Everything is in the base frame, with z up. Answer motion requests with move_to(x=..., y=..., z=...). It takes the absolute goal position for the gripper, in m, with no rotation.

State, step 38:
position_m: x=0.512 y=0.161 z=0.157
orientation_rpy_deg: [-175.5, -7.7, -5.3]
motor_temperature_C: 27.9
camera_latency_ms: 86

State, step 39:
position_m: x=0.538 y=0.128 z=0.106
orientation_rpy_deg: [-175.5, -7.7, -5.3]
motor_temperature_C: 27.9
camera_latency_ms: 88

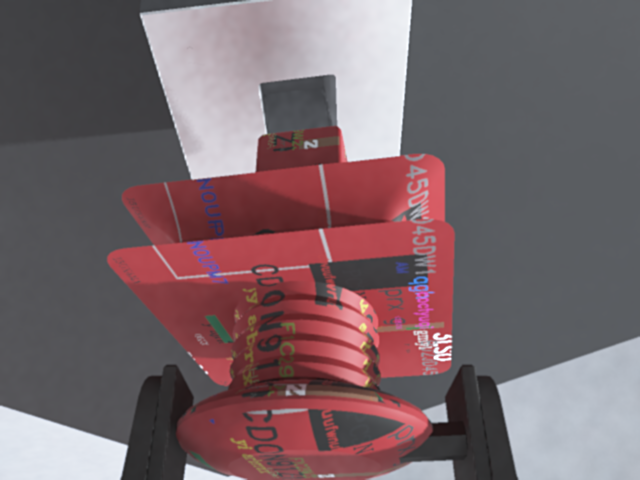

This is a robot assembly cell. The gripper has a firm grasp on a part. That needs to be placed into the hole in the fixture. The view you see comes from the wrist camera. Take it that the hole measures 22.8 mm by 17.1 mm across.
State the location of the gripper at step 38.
x=0.512 y=0.161 z=0.157

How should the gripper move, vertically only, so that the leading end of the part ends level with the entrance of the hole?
move_to(x=0.538, y=0.128, z=0.089)

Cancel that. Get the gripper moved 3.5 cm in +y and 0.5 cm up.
move_to(x=0.538, y=0.163, z=0.111)
